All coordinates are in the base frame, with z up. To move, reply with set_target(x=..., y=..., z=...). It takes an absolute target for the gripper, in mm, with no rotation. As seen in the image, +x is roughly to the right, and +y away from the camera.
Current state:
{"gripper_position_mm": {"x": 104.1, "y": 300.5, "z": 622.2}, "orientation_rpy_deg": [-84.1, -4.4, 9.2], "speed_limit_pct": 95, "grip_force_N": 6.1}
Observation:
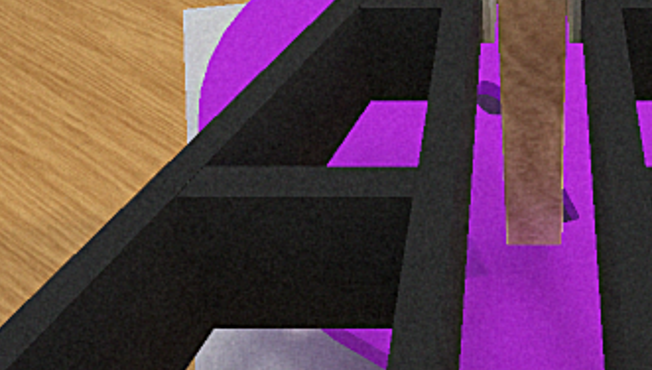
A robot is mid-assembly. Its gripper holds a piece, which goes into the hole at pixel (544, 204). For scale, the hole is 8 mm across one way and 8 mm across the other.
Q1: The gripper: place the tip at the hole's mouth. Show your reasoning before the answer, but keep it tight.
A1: Now at {"x": 104.1, "y": 300.5, "z": 622.2}
Move by {"x": 0.4, "y": 9.3, "z": -5.4}
x: 104.1 + 0.4 = 104.5
y: 300.5 + 9.3 = 309.8
z: 622.2 - 5.4 = 616.8
Final answer: set_target(x=104.5, y=309.8, z=616.8)
